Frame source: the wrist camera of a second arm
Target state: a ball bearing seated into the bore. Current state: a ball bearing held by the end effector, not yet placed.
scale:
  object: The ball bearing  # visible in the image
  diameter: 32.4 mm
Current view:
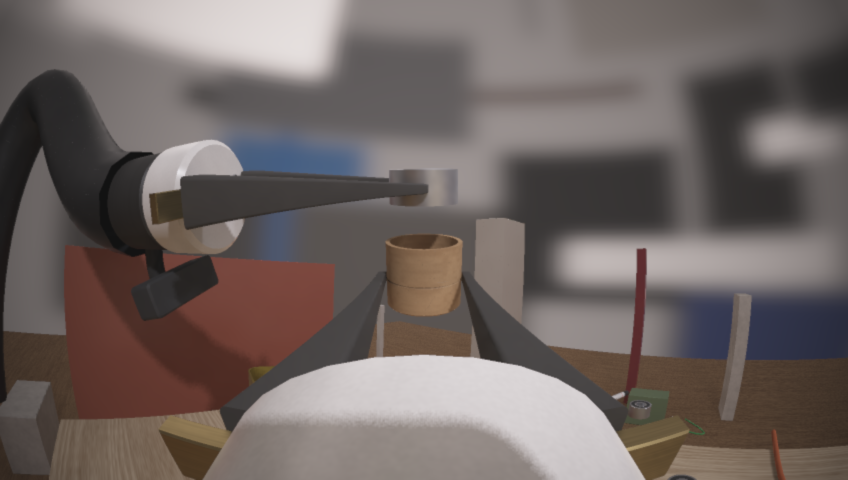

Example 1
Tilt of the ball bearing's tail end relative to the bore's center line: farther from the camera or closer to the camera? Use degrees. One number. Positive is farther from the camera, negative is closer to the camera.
+1.1
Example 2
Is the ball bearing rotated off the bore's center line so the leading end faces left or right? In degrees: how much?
0.6° right
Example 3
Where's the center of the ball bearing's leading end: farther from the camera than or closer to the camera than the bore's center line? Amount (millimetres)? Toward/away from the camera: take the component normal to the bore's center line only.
Can't tell exactly from this view: somewhere between 5 mm closer and 5 mm farther. I'd look again from closer, or from another side.
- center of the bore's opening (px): (424, 241)
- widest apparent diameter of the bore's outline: 69 px
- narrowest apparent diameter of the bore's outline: 15 px
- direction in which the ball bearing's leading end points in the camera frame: [0.01, 0.98, 0.19]
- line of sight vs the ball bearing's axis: 84.9°
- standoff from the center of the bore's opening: 18 mm
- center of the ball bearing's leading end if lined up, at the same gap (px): (424, 203)
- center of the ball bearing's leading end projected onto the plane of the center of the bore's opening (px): (423, 241)
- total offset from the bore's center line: 0 mm
